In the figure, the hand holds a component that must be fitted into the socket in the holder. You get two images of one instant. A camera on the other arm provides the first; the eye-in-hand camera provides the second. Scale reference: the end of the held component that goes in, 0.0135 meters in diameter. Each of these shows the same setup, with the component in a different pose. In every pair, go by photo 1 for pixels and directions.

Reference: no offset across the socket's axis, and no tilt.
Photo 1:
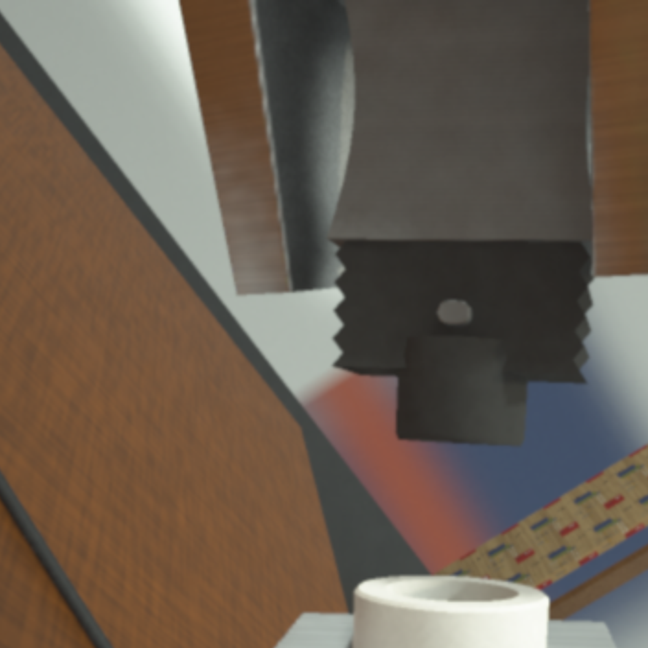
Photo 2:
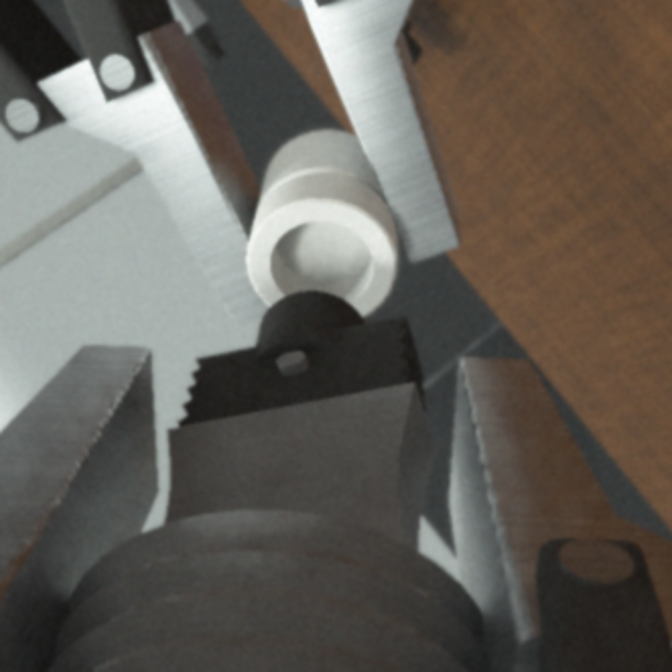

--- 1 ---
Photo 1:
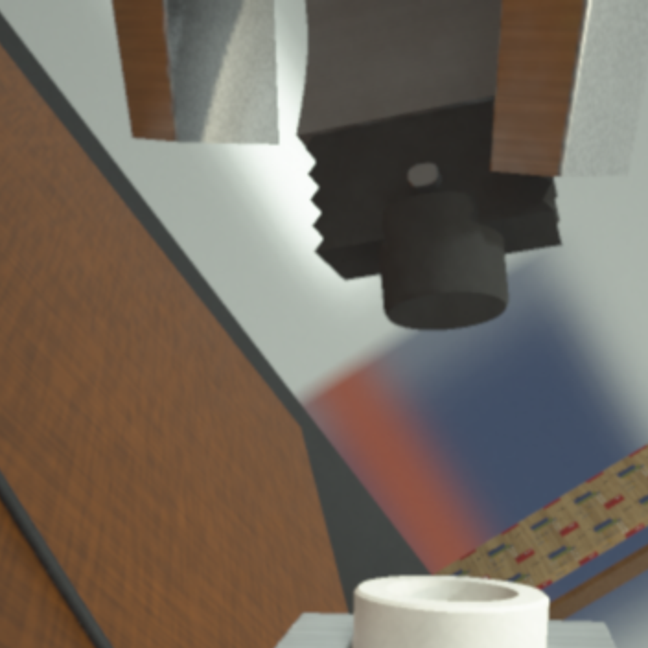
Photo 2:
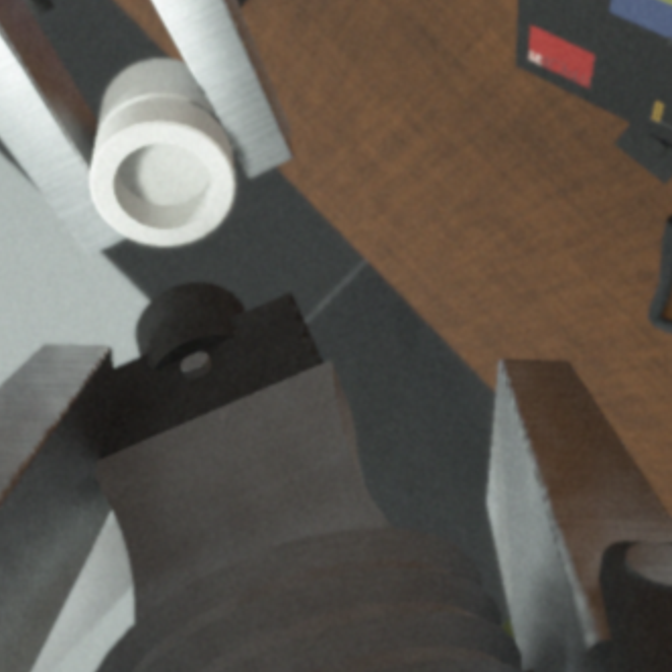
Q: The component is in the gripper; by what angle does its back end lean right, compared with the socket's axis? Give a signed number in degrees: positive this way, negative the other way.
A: -8
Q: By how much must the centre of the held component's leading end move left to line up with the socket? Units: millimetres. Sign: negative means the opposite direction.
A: -2.0
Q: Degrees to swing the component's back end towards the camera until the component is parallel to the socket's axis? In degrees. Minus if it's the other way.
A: 8
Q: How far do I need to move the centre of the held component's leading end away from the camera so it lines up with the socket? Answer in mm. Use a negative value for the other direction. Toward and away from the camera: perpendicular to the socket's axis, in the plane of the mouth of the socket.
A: -3.7
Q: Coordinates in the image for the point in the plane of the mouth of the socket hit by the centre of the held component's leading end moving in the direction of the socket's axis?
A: [434, 583]
